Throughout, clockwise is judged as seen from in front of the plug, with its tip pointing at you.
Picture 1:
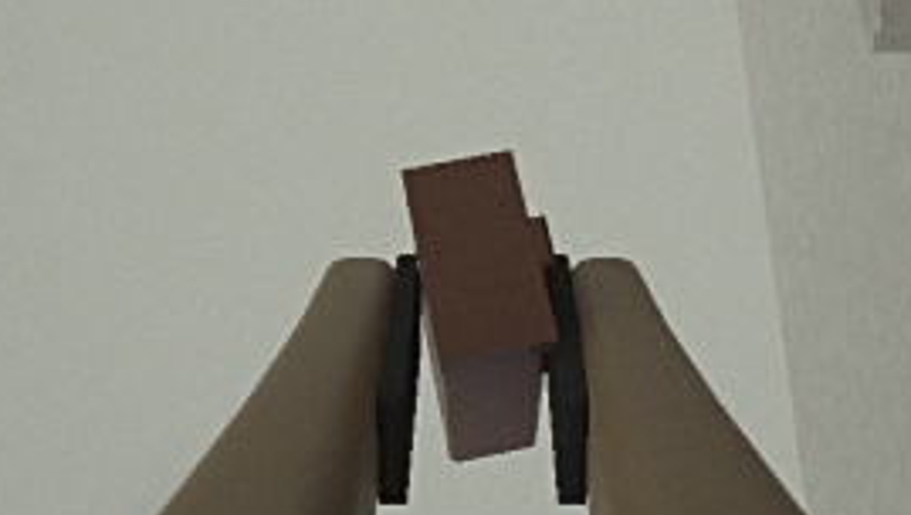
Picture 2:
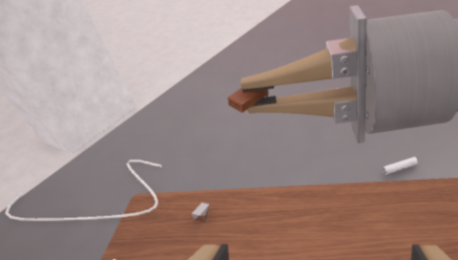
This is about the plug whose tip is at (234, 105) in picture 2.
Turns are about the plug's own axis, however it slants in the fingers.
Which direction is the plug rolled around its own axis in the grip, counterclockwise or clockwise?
clockwise
